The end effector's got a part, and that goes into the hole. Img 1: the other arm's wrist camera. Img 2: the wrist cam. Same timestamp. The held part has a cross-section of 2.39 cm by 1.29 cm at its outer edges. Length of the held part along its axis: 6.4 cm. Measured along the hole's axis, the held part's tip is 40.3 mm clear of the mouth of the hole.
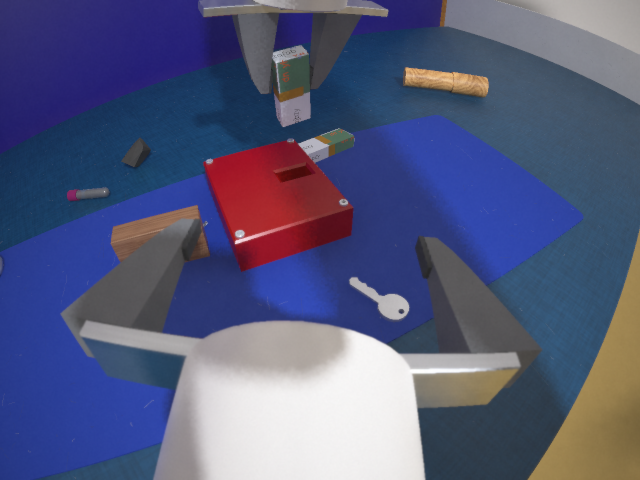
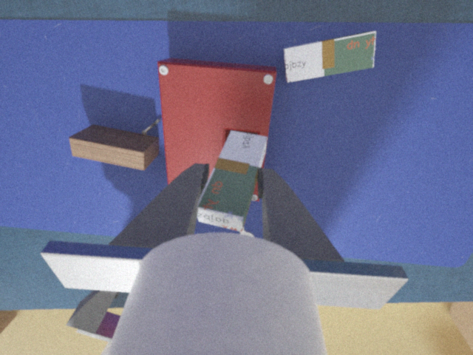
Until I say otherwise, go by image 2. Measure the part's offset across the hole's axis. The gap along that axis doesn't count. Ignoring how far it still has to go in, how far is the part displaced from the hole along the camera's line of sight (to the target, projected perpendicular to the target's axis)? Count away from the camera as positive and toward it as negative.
-18 mm
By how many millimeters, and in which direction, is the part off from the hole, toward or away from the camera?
18 mm toward the camera
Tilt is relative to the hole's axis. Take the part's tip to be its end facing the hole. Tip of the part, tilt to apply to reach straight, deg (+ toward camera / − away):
-18.9°
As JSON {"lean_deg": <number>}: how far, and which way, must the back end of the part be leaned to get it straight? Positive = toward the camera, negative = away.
{"lean_deg": 18.9}
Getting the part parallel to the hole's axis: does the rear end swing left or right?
Right
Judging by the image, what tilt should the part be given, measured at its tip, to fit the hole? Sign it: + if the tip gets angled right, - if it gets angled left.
-5.5°
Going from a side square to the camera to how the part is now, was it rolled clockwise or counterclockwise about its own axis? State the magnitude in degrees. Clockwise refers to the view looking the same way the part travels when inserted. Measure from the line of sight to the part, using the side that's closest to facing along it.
Counterclockwise, 13.5°
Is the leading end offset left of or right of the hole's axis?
Right
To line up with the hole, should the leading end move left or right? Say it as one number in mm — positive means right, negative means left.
-6
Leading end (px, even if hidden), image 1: (293,117)
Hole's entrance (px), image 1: (294,171)
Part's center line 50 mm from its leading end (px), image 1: (290,68)
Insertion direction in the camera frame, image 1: [0.01, 0.71, 0.70]
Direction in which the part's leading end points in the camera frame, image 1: [0.01, 0.43, 0.90]
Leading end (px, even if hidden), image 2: (248,140)
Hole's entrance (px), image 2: (240,140)
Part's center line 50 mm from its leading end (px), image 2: (227,199)
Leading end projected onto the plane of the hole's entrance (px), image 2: (252,122)
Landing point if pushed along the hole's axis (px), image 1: (295,160)
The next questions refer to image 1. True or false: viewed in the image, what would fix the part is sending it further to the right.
False
